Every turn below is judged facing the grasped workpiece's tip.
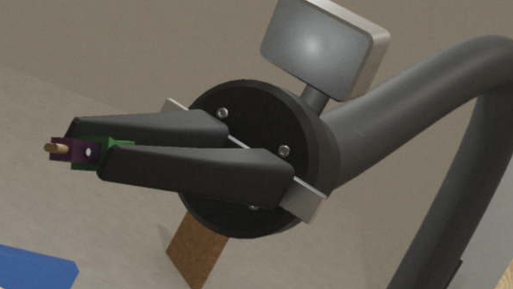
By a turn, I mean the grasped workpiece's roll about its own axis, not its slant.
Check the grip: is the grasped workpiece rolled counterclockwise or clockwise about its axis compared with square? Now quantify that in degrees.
Counterclockwise, 27°
